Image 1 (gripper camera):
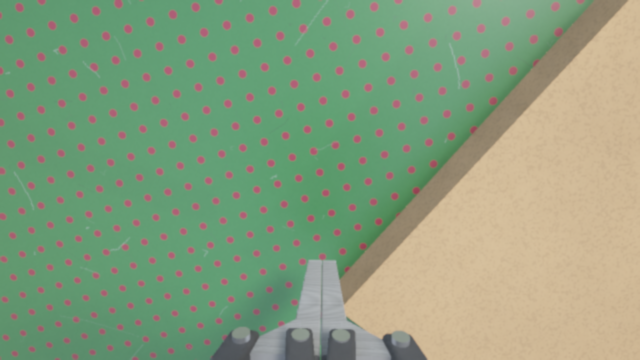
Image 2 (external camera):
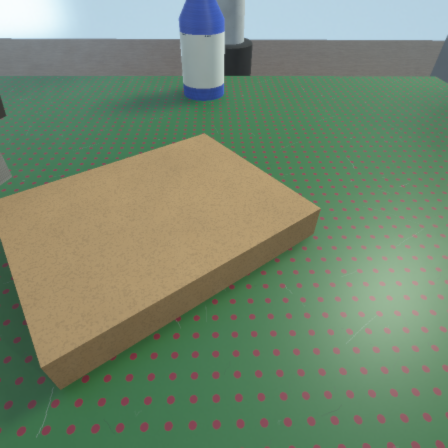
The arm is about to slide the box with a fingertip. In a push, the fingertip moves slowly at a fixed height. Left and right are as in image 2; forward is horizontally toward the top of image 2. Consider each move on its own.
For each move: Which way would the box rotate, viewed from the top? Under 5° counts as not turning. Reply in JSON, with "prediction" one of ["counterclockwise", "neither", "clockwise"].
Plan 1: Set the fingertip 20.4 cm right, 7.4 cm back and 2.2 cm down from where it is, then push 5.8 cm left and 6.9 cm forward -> {"prediction": "counterclockwise"}
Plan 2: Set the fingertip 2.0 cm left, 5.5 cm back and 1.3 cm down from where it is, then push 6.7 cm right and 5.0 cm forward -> {"prediction": "clockwise"}
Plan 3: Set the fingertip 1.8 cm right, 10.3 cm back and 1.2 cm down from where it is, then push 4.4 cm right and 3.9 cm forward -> {"prediction": "neither"}
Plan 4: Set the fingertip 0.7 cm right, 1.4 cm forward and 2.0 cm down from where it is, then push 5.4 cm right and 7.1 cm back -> {"prediction": "counterclockwise"}
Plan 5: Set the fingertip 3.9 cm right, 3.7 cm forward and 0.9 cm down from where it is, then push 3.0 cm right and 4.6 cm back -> {"prediction": "counterclockwise"}
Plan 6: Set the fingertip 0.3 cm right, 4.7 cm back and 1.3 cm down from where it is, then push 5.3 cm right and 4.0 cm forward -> {"prediction": "clockwise"}
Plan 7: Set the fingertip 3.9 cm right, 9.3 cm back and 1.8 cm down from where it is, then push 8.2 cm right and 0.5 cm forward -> {"prediction": "counterclockwise"}
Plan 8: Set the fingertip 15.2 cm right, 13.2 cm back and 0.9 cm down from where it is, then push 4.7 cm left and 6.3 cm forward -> {"prediction": "clockwise"}
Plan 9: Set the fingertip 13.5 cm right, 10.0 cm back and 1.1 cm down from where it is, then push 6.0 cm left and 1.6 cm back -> {"prediction": "clockwise"}
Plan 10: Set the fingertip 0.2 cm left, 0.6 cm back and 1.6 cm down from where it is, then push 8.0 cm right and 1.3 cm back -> {"prediction": "counterclockwise"}
